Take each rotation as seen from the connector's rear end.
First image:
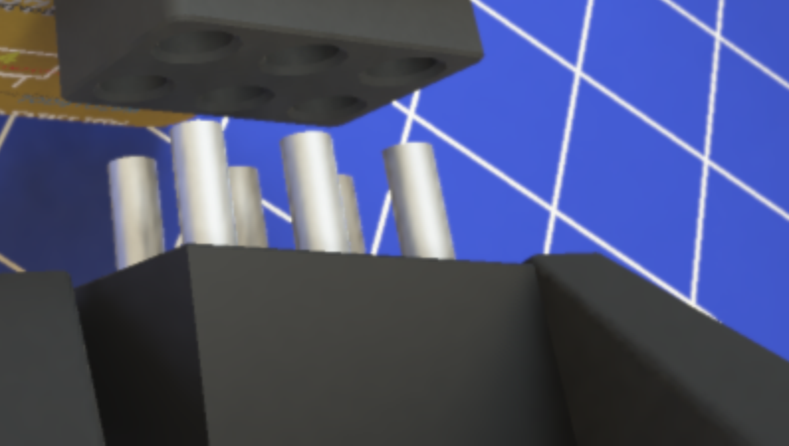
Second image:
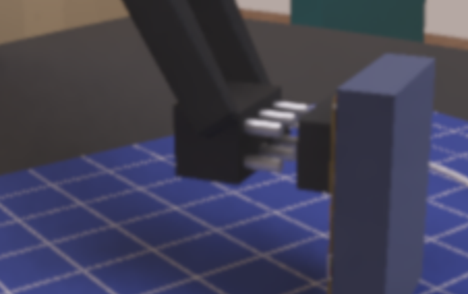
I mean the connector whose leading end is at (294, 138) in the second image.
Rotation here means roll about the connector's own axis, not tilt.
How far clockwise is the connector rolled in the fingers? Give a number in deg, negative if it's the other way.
23
